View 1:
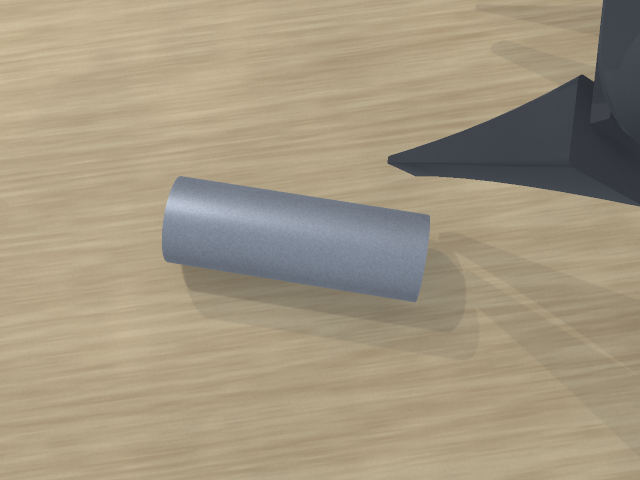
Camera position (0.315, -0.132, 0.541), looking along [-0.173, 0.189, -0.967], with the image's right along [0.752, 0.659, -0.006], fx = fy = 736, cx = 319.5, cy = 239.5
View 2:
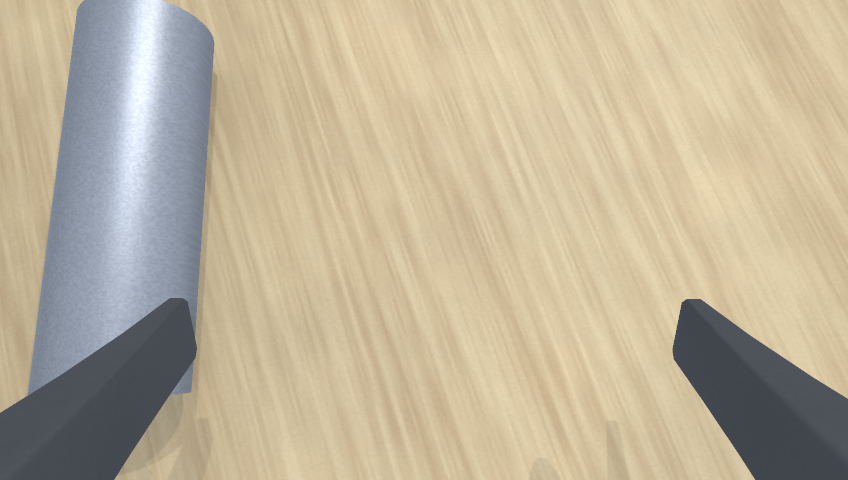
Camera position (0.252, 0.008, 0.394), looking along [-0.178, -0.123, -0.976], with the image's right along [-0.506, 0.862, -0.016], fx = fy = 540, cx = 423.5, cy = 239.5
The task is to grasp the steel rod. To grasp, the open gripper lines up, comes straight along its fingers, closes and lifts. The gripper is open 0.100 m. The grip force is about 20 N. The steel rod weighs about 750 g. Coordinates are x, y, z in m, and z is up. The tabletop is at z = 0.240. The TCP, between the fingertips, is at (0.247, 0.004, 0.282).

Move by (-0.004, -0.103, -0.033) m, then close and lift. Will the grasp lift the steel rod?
Yes

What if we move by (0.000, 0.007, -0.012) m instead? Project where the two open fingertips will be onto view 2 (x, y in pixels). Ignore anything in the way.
(239, 343) and (680, 344)

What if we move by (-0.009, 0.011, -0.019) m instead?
(286, 320) and (702, 321)

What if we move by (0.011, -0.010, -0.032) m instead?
(191, 349) and (571, 350)

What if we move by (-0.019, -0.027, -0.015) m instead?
(174, 207) and (579, 206)

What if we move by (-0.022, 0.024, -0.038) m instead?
(368, 309) and (730, 310)
